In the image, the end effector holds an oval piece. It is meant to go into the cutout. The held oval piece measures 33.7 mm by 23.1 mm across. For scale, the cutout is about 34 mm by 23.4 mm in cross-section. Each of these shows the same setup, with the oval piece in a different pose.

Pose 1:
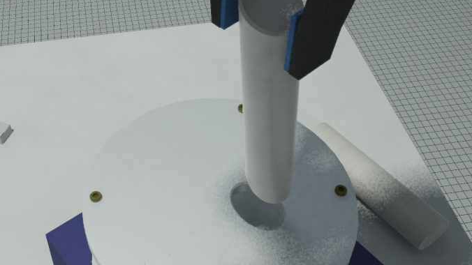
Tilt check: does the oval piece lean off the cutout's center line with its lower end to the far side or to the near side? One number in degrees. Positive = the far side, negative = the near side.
+8

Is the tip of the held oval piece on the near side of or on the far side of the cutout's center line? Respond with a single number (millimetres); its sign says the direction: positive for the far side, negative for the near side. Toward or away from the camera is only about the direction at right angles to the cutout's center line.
-2.4

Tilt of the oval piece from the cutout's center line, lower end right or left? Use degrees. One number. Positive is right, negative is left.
+4

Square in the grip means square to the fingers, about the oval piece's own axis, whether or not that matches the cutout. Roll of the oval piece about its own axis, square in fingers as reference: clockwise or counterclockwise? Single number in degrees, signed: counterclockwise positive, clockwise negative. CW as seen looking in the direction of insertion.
-32

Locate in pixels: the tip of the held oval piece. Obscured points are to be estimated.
(268, 175)

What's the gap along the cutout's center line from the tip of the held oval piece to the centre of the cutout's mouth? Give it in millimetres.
30.4 mm

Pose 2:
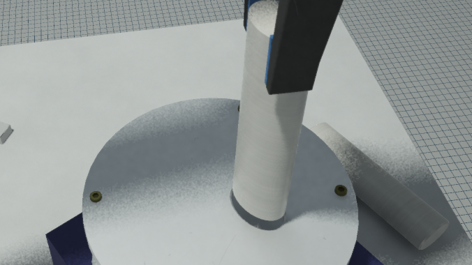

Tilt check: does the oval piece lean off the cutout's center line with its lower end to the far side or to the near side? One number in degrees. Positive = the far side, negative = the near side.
0

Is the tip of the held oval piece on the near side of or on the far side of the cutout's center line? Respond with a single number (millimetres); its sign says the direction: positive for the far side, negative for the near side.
-0.1

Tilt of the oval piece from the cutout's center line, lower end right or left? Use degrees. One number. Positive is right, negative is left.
0

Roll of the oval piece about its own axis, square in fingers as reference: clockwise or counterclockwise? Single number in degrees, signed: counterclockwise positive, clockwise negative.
+29

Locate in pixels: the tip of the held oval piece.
(258, 198)

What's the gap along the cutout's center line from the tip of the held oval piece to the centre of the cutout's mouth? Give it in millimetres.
6.9 mm

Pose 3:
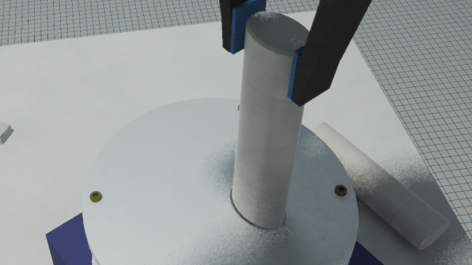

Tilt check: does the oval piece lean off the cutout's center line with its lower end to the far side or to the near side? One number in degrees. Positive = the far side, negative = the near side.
0

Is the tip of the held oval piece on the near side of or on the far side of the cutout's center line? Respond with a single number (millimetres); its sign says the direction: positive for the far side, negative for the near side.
0.0

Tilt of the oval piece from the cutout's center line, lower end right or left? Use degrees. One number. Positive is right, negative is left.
0

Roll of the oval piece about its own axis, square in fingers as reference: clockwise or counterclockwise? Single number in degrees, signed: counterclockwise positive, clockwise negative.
0

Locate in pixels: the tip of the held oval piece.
(257, 205)

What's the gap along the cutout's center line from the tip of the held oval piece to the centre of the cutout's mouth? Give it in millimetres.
0.1 mm

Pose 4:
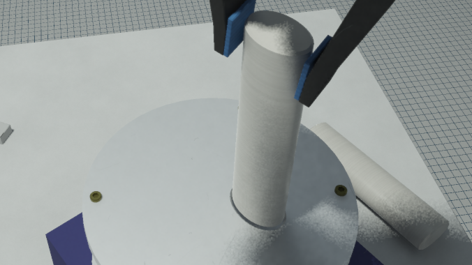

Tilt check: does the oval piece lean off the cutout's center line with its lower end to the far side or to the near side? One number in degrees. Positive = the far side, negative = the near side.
0

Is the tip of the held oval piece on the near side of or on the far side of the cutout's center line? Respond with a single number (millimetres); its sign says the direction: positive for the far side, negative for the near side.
0.0

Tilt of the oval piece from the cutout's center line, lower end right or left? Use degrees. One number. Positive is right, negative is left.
0

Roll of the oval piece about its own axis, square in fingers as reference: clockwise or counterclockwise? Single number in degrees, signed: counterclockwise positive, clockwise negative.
-15

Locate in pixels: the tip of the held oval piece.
(257, 204)

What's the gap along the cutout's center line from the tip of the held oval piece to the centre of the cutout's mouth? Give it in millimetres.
0.7 mm
